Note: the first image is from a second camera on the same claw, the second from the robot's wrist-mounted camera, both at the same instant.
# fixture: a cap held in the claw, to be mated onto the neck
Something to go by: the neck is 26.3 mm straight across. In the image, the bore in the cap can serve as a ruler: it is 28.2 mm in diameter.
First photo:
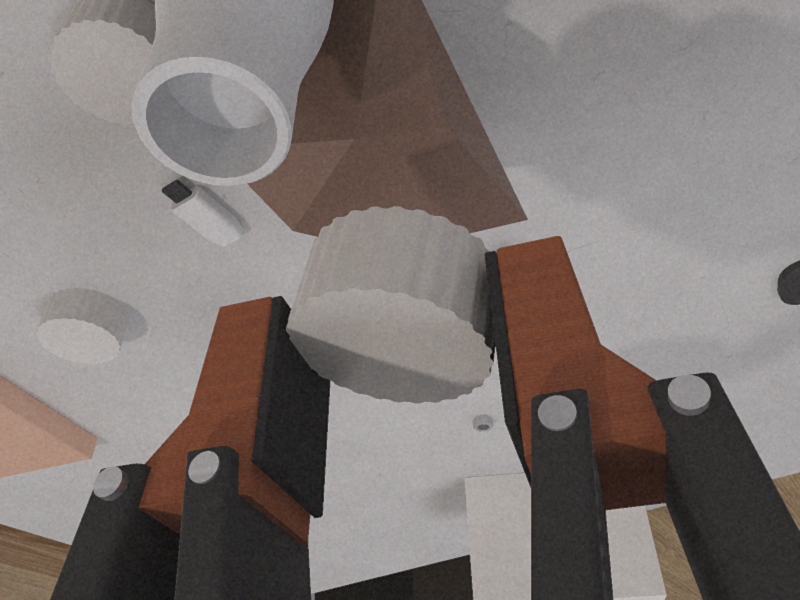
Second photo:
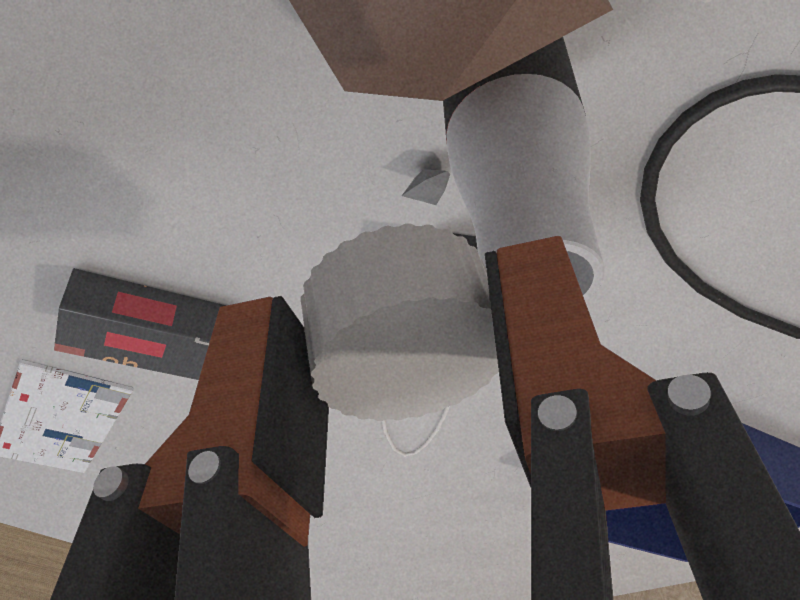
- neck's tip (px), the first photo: (212, 128)
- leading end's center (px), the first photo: (405, 274)
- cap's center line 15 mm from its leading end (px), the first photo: (389, 346)
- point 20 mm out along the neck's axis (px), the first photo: (191, 212)
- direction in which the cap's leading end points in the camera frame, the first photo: [0.17, -0.80, 0.58]
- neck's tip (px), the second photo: (543, 282)
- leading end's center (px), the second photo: (394, 293)
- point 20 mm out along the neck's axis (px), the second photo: (557, 360)
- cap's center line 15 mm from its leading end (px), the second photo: (411, 360)
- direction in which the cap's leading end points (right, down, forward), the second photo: [-0.20, -0.74, 0.64]
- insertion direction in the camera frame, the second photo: [-0.02, -0.79, 0.61]
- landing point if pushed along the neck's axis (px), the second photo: (393, 225)
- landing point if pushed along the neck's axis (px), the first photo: (403, 206)
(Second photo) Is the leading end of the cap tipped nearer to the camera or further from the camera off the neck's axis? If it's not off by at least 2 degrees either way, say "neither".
neither
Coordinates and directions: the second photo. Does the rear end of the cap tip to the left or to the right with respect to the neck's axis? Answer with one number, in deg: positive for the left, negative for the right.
-11
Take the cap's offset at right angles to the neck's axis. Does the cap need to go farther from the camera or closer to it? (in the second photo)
Farther from the camera, by 22.9 mm.
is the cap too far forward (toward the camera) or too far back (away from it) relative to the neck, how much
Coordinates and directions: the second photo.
too far forward, 22.9 mm
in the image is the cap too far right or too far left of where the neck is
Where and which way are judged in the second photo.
too far left
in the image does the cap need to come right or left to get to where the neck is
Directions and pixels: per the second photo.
right
